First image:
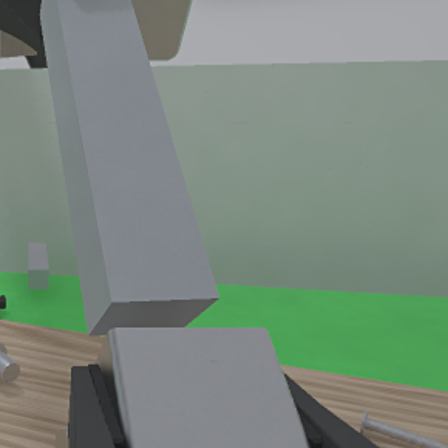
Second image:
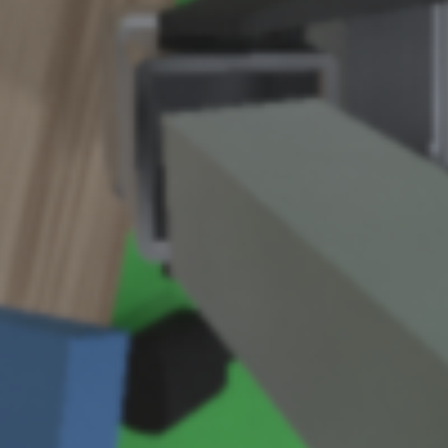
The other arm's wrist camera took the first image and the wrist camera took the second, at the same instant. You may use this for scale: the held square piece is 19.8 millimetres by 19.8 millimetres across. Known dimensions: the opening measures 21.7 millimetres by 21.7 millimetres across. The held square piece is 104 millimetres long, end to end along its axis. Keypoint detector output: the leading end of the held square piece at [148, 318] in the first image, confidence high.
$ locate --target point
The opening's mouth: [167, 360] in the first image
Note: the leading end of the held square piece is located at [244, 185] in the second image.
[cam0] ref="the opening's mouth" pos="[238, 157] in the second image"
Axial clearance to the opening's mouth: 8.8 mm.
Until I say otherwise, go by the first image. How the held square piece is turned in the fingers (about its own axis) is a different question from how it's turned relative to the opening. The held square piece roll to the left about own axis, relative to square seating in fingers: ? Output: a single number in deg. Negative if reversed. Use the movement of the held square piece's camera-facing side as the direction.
-2
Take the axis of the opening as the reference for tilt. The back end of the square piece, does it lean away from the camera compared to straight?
No
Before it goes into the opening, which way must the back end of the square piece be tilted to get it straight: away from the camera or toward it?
The back end must be tilted 9° away from the camera.
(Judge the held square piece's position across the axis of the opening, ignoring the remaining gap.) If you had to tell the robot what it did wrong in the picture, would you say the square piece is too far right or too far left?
I'd say it's too far left.
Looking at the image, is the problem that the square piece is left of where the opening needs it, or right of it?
It's left of it.
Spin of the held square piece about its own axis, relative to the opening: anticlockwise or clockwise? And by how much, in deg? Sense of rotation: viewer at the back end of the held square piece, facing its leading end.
anticlockwise, 3 deg
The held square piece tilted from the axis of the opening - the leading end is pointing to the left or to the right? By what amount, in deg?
0 deg
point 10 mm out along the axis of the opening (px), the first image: [157, 311]
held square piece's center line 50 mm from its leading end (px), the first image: [106, 123]
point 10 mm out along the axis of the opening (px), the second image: [249, 172]
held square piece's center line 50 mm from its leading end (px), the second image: [412, 330]
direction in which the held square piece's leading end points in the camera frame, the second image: [-0.25, -0.16, 0.95]
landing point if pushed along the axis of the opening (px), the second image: [234, 171]
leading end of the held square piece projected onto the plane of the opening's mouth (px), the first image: [157, 361]
